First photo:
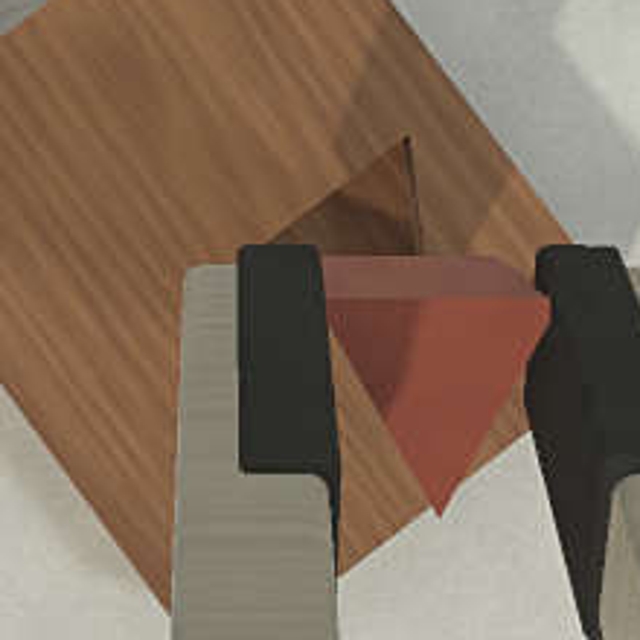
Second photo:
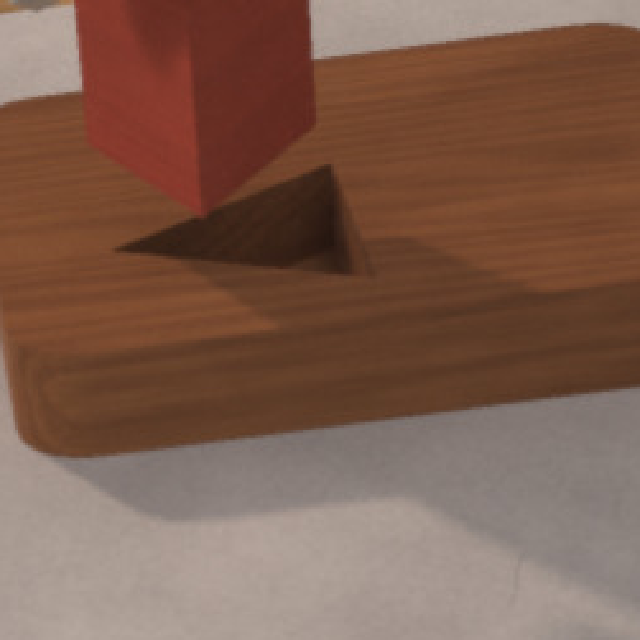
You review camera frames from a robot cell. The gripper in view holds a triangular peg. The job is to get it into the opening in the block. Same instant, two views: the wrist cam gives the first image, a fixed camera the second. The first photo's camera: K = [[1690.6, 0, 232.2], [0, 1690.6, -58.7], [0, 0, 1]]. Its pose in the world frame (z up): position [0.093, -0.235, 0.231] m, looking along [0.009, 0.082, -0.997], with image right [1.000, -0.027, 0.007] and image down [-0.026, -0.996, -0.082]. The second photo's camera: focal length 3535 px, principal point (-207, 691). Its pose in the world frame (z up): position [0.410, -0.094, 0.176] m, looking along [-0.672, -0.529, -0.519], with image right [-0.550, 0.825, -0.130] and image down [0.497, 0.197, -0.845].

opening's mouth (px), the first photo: (356, 261)
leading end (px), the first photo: (395, 315)
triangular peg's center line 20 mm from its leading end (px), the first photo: (415, 340)
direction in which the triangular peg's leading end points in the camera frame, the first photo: [-0.01, 0.08, 1.00]
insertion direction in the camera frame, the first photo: [-0.01, 0.08, 1.00]
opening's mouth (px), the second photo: (271, 229)
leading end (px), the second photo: (201, 161)
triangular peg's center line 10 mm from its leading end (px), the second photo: (194, 70)
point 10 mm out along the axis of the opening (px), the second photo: (266, 140)
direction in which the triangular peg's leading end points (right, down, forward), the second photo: [0.13, 0.85, 0.52]
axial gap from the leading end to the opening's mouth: 8.6 mm
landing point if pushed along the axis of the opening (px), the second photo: (207, 237)
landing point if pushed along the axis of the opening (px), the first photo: (388, 305)
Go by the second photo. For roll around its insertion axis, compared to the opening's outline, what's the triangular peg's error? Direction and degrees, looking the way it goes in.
Clockwise 37°
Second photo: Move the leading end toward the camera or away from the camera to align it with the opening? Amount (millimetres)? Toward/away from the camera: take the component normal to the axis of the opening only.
0.7 mm away
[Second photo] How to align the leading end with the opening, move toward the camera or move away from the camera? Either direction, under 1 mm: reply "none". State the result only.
none
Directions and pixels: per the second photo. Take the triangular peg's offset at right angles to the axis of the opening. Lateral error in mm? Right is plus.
-6.7 mm
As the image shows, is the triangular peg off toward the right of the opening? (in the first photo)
Yes
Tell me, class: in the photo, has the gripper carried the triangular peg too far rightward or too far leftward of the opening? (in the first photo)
It has carried it too far rightward.
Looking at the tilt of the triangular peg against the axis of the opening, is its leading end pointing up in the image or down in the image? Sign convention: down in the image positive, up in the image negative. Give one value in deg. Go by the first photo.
0
